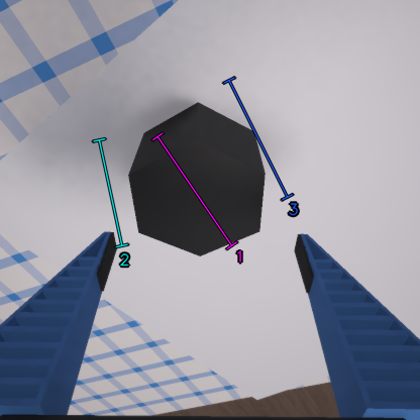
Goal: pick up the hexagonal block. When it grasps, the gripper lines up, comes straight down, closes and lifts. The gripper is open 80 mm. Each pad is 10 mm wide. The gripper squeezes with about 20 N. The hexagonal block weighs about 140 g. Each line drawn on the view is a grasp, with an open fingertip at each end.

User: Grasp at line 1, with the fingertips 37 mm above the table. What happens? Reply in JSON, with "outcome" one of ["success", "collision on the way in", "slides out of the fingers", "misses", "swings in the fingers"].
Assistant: {"outcome": "success"}
